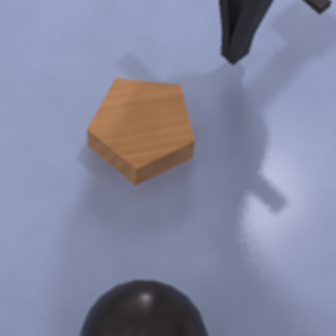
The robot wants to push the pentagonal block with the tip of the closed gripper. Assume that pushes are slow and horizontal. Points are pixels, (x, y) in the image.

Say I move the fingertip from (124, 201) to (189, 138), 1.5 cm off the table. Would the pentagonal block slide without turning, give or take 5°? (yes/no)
no
